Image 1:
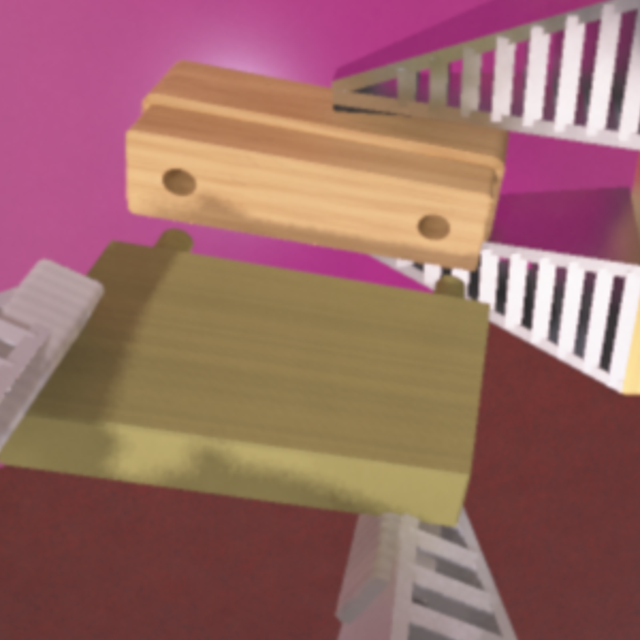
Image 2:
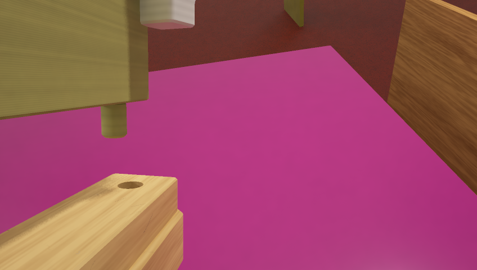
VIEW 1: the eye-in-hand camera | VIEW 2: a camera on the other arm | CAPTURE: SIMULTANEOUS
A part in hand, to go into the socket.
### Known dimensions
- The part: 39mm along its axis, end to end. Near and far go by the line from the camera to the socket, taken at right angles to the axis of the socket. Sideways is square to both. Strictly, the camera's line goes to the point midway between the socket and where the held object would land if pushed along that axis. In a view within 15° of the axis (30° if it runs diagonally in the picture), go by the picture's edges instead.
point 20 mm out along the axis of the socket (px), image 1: [273, 283]
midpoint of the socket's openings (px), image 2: [74, 222]
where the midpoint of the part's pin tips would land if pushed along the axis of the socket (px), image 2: [49, 234]
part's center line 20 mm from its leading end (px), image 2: [36, 27]
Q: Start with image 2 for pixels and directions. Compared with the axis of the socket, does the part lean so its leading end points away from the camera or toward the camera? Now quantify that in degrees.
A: 0°
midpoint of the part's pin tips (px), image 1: [317, 261]
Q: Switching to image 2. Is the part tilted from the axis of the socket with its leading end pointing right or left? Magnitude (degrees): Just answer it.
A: 0°
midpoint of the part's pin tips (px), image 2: [44, 159]
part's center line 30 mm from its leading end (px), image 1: [258, 410]
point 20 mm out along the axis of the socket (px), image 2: [68, 109]
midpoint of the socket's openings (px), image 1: [308, 205]
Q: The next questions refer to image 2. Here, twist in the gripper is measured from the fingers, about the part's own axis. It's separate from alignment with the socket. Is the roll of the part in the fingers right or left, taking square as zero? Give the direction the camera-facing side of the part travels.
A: right
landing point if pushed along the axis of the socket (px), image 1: [335, 215]
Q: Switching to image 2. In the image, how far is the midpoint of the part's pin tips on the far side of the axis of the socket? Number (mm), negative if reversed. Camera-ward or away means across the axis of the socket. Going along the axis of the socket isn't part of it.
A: -3.3
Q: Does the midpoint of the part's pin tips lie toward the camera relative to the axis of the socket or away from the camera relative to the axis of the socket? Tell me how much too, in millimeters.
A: toward, 3.3 mm
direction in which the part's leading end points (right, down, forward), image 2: [-0.03, 0.99, 0.16]
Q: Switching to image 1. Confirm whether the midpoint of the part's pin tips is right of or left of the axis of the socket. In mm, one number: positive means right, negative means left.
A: 5.1
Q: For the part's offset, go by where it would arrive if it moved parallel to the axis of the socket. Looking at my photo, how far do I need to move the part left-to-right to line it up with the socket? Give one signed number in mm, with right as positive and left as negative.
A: -5.1 mm
